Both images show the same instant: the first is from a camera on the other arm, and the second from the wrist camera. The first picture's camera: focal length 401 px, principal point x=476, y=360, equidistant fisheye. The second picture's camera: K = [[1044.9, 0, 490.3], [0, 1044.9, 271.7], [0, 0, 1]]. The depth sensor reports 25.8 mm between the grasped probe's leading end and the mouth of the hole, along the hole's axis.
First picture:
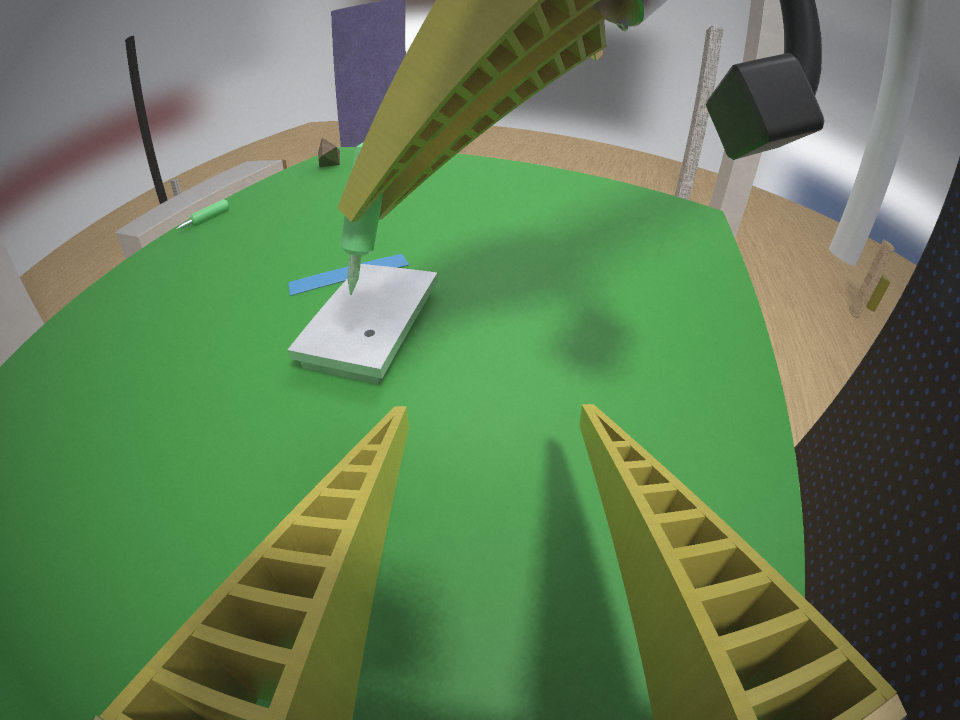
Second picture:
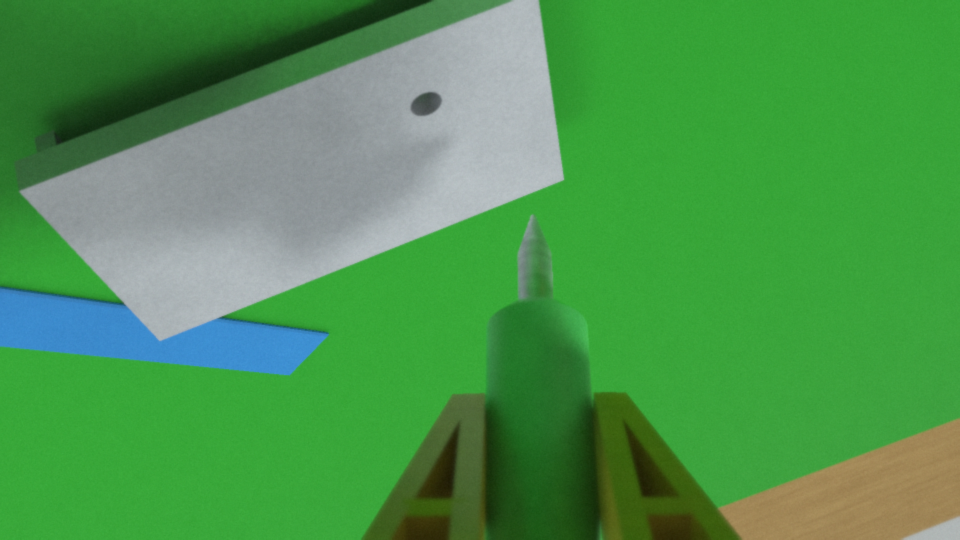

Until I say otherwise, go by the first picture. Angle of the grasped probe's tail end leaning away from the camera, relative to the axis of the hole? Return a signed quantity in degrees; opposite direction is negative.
+13

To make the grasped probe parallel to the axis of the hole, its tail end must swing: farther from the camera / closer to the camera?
closer

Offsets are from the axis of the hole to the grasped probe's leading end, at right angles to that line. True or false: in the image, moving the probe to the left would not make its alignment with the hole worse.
False

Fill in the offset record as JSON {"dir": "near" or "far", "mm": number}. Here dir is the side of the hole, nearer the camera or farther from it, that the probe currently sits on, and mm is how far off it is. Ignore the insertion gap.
{"dir": "near", "mm": 6}

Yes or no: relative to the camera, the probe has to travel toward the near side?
No

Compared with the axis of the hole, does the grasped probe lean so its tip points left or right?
left

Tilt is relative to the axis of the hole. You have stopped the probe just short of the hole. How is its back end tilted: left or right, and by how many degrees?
Right, 17°
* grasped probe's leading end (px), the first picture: x=350, y=294
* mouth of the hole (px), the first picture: x=369, y=333
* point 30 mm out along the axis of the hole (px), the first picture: x=359, y=276
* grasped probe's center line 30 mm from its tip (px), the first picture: x=360, y=221
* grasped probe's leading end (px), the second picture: x=533, y=216
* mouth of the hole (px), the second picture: x=426, y=104
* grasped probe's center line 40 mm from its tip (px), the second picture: x=540, y=470
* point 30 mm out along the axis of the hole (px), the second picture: x=494, y=254
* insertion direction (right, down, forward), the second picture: [-0.35, -0.78, 0.51]
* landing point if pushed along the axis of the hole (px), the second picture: x=471, y=91
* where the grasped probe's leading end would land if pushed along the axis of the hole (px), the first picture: x=360, y=343
